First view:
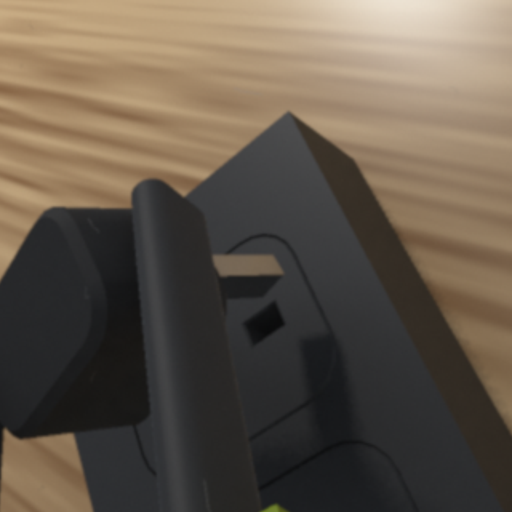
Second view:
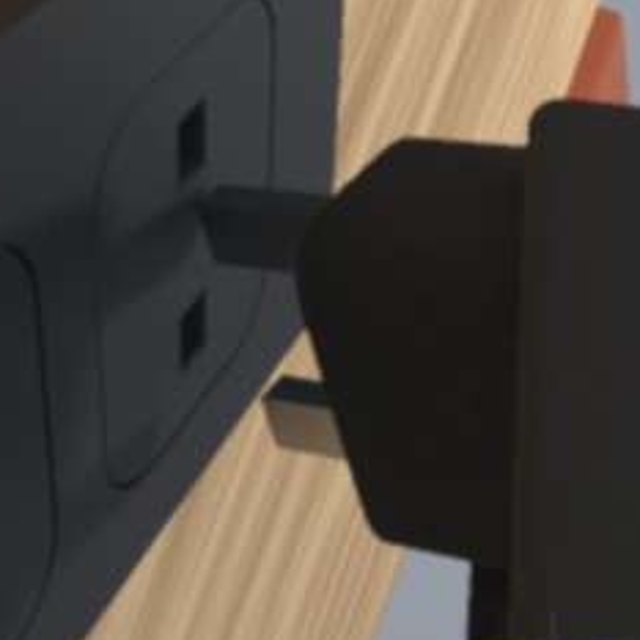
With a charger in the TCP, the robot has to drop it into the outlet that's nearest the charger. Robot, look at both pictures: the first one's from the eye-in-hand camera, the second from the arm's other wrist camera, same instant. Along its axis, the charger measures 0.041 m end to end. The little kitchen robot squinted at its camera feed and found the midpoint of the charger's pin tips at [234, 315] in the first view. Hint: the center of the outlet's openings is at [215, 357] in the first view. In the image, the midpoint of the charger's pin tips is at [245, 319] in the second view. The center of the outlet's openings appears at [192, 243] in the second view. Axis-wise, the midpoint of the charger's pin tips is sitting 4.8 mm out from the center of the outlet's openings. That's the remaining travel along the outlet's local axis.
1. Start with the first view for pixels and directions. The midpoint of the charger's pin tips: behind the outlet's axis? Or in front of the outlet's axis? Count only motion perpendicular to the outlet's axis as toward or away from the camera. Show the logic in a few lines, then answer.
The first view: leading end at [234, 315], outlet at [215, 357]
The second view: leading end at [245, 319], outlet at [192, 243]
Let g be the gap along the axis, d the offset away from the first view's camera, and s the offset downward in the first view
s ≈ -8.0 mm
In the first view it looks -0.2 mm out along the axis: 0.65 g + 0.76 d + 0.03 s = -0.2
In the second view it looks 7.0 mm out along the axis: 0.93 g + 0.07 d - 0.36 s = 7.0
Solving: g = 4.7 mm, d = -4.0 mm
Answer: in front

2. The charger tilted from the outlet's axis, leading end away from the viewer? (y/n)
no

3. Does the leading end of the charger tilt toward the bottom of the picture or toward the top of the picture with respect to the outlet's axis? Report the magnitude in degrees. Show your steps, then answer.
Leading end at [234, 315]
30 mm back along its center line: [90, 323]
If it were straight, that would be at [116, 261]
The difference has a component of 68.6 px toward the bottom of the picture
At about 6.51 px/mm, that's 68.6 / 6.51 = 10.5 mm
Its rear end leans asin(10.5 / 30) = 20° that way, so its leading end points toward the top of the picture
Answer: 20° up

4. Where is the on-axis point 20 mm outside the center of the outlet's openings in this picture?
[142, 327]

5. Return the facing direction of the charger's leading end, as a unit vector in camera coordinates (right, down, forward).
[0.84, -0.02, 0.54]

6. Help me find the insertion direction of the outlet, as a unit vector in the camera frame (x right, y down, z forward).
[0.71, 0.31, 0.63]

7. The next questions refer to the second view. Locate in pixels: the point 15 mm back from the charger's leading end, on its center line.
[372, 339]

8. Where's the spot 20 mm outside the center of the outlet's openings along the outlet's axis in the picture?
[390, 305]

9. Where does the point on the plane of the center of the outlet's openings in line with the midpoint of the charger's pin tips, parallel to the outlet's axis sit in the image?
[200, 305]

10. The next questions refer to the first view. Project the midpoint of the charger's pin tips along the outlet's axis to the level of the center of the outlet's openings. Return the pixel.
[250, 323]

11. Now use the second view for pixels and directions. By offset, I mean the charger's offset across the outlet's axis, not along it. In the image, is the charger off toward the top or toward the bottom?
Bottom

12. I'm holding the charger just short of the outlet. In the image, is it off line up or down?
down
